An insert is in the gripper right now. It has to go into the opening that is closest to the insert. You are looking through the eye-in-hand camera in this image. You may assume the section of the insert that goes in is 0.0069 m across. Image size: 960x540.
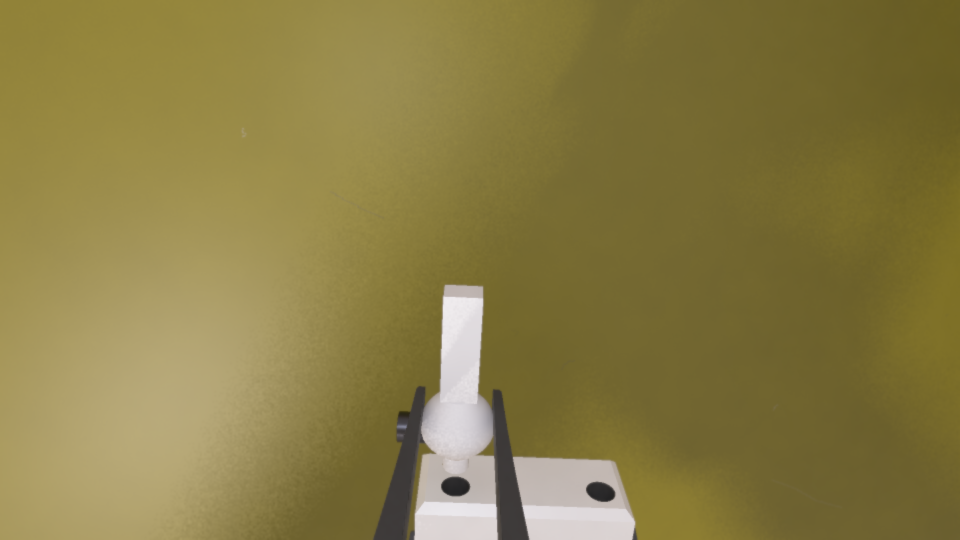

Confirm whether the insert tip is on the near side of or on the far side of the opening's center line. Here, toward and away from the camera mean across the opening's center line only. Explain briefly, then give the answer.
Tip at (455, 465), opening at (455, 486)
Gap along the axis ≈ 8.8 mm
Pushed straight in, it lands at (454, 492)
Its miss has a component of 6.2 px to the near side
Scale that way ≈ 2.53 px/mm
Offset = 6.2 / 2.53 = 2.5 mm
=> near side
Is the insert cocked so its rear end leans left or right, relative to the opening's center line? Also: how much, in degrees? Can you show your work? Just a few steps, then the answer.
Tip at (455, 465)
50 mm back along its center line: (463, 293)
If it were straight, that would be at (463, 293)
The difference has a component of 0.0 px left
At about 4.21 px/mm, that's 0.0 / 4.21 = 0.0 mm
Its rear end leans asin(0.0 / 50) = 0° that way
=> 0 deg
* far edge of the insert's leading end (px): (456, 457)
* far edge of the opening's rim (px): (455, 477)
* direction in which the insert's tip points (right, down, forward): [-0.05, 0.93, 0.35]
